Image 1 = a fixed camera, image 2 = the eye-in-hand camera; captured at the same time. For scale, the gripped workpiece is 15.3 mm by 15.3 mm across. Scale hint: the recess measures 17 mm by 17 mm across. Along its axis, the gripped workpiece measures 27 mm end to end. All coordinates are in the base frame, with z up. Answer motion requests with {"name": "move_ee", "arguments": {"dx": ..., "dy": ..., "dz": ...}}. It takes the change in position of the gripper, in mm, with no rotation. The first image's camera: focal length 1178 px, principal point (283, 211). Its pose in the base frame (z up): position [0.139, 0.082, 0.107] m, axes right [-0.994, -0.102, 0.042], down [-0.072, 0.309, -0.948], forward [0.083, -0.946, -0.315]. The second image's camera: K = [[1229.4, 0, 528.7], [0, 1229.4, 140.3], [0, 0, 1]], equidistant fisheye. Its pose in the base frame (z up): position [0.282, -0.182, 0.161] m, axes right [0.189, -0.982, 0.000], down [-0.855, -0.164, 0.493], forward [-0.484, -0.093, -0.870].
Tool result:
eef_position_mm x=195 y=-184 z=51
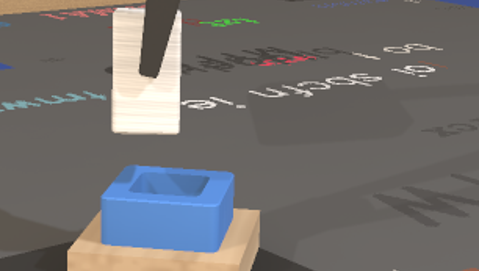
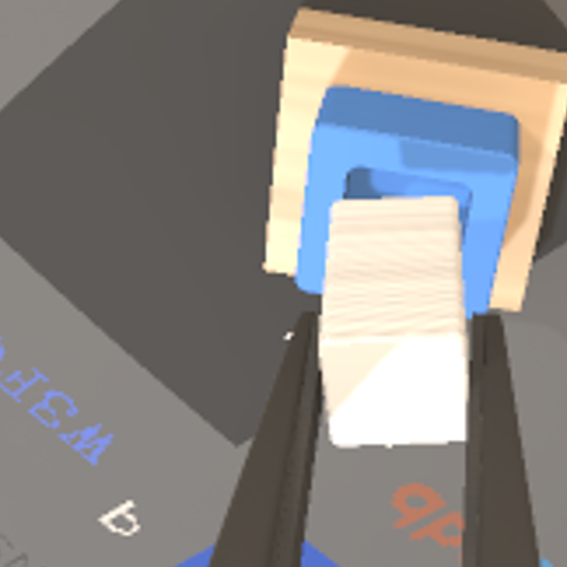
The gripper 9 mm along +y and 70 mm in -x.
{"name": "move_ee", "arguments": {"dx": -70, "dy": 9, "dz": 0}}
